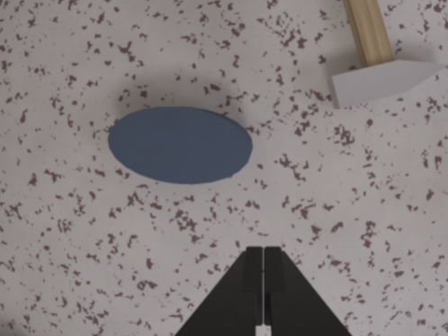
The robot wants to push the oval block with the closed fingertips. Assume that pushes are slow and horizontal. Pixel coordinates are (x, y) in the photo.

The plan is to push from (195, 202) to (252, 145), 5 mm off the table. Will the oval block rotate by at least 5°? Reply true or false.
true
